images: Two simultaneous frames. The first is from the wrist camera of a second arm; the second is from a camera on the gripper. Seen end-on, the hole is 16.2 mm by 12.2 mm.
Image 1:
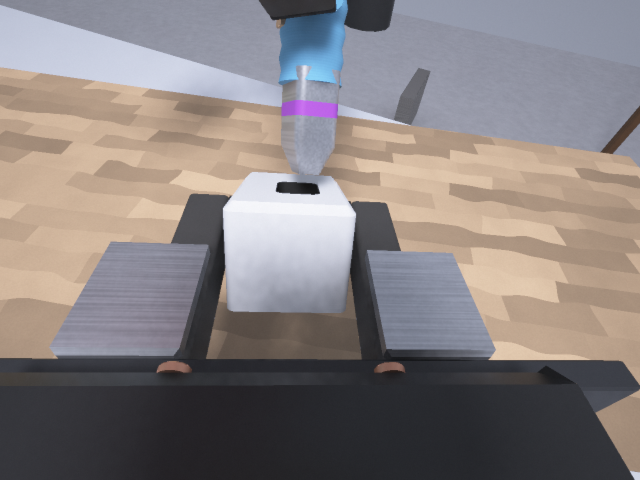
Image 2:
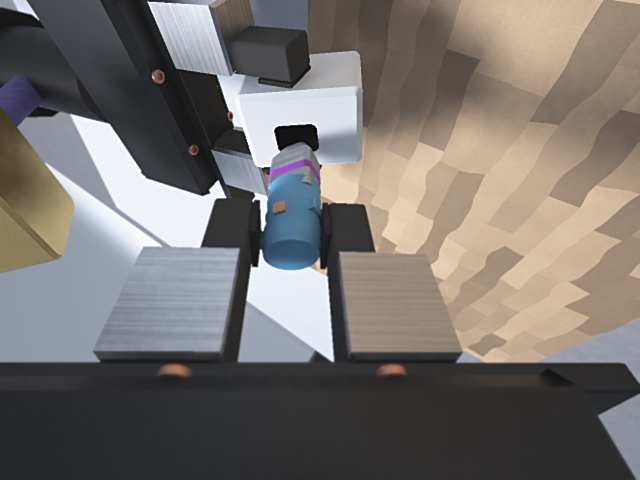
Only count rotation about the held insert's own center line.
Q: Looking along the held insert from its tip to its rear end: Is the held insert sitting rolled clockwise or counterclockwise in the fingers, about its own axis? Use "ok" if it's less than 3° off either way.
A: clockwise
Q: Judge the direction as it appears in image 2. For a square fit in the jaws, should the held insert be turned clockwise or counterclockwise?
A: clockwise
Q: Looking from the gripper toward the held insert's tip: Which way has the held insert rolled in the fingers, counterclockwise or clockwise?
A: counterclockwise
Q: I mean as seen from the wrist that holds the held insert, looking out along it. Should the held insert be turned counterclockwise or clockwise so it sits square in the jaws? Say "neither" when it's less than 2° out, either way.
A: clockwise
